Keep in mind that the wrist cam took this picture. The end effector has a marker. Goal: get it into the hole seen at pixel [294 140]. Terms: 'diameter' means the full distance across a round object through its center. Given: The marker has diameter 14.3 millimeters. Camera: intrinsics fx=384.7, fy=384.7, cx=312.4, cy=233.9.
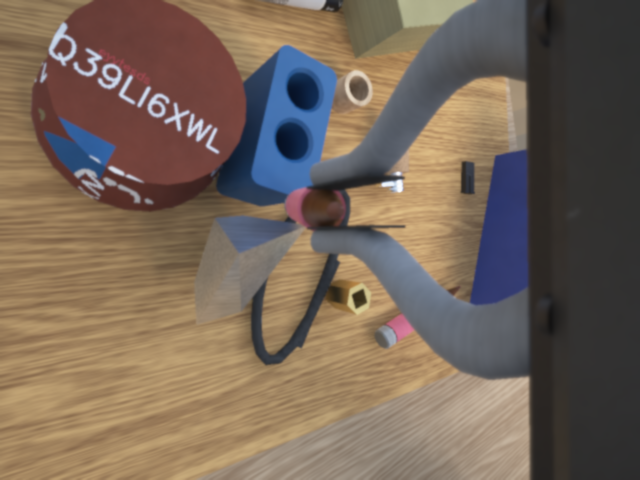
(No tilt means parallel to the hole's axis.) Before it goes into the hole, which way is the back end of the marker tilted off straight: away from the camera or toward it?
The back end is tilted 24.2° toward the camera.
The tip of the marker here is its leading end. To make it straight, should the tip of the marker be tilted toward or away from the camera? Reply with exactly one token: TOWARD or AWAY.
TOWARD
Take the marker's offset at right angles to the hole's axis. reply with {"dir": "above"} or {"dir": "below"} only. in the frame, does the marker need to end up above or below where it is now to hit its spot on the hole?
{"dir": "above"}
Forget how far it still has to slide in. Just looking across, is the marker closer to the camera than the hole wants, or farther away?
closer
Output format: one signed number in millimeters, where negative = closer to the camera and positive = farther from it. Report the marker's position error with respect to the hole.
-10
